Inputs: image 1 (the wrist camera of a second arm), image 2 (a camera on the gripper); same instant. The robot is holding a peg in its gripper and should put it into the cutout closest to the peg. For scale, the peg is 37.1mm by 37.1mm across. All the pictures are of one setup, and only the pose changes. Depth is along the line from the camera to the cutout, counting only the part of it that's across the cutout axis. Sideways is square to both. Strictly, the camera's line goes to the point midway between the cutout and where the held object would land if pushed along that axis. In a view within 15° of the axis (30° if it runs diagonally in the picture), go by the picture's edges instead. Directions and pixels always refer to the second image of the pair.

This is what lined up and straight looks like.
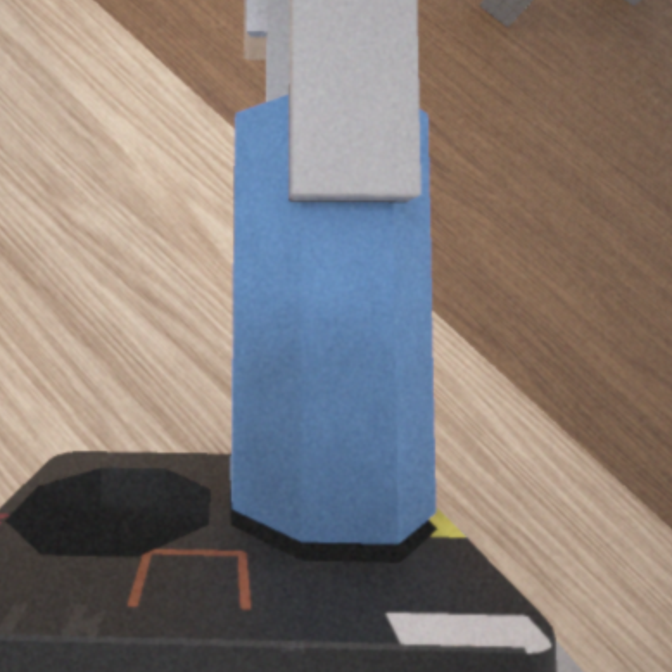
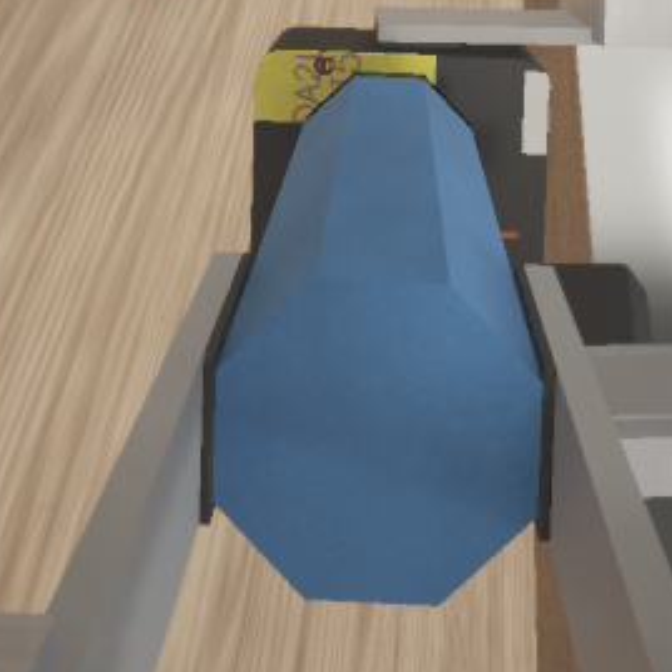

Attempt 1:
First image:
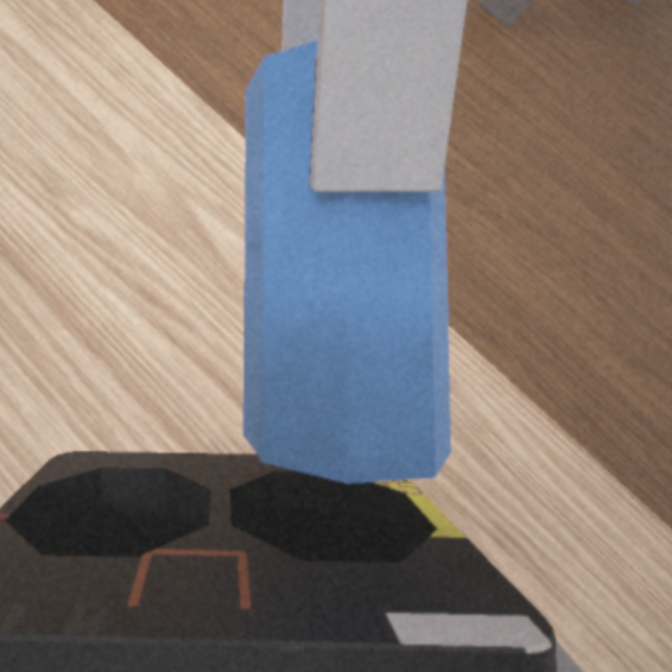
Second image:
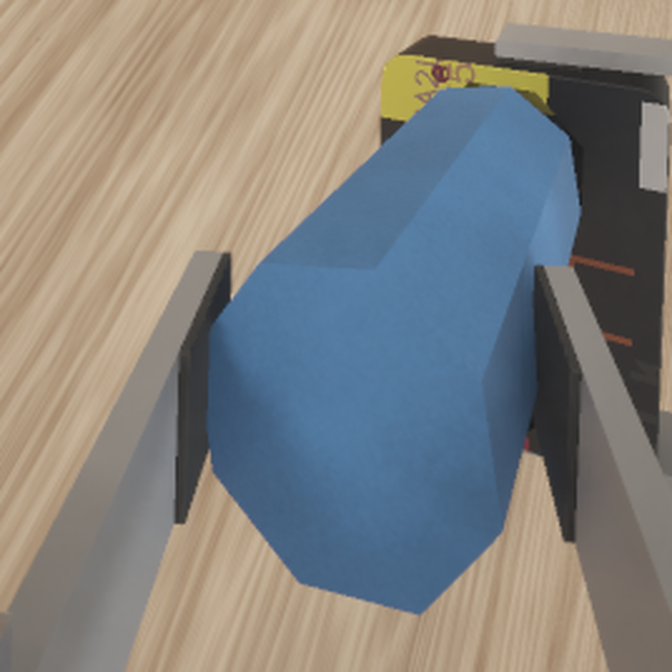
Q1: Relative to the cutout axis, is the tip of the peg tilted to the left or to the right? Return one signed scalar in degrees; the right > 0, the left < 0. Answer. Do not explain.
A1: 0
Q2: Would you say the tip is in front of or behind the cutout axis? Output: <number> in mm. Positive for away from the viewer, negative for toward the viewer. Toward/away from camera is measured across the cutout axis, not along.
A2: -3.2
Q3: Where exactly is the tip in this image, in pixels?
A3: [487, 173]
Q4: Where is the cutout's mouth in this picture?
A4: [499, 167]
